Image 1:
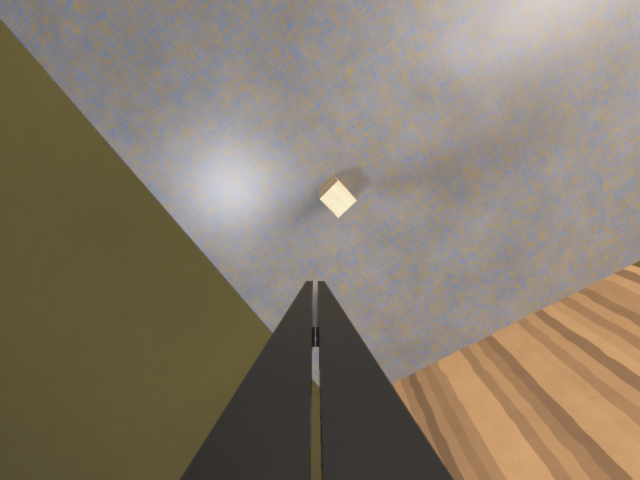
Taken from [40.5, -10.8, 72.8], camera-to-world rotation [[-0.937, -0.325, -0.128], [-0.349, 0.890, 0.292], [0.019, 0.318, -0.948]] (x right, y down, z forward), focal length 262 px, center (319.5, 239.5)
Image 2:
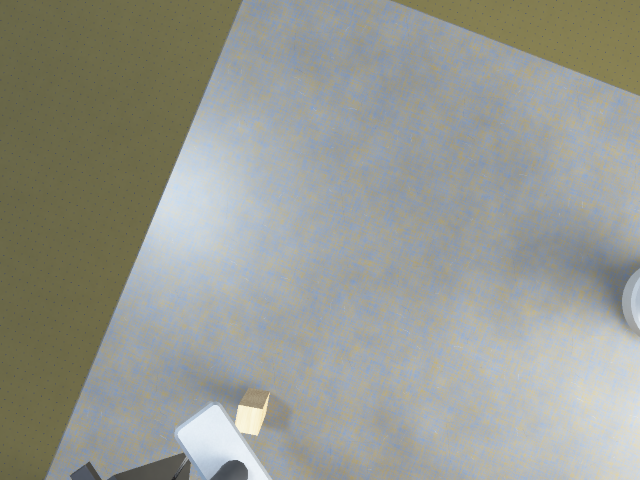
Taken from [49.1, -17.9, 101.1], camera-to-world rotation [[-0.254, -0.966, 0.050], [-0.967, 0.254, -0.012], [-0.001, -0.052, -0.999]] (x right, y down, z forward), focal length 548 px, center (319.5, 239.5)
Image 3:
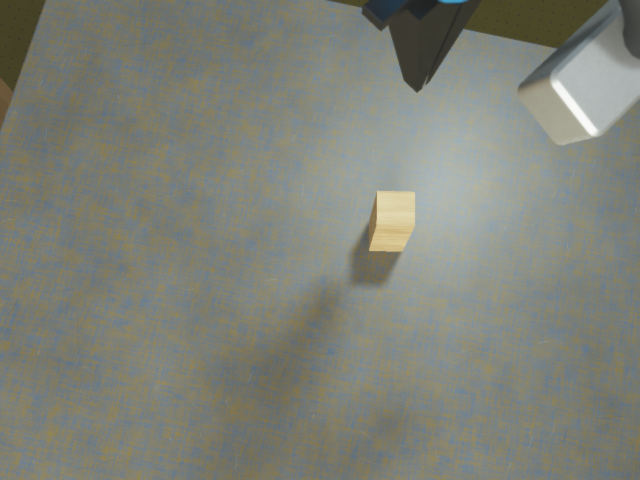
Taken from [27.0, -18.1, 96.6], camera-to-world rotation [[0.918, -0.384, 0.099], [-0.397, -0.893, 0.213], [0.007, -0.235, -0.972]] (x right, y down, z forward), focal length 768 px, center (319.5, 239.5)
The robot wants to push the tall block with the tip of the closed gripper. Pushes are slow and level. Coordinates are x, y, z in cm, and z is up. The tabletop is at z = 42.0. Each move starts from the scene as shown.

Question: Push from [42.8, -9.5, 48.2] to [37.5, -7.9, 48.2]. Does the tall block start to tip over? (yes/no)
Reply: yes

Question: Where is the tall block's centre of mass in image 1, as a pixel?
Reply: [335, 193]

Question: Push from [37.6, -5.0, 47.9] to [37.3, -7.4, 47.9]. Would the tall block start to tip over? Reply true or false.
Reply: true
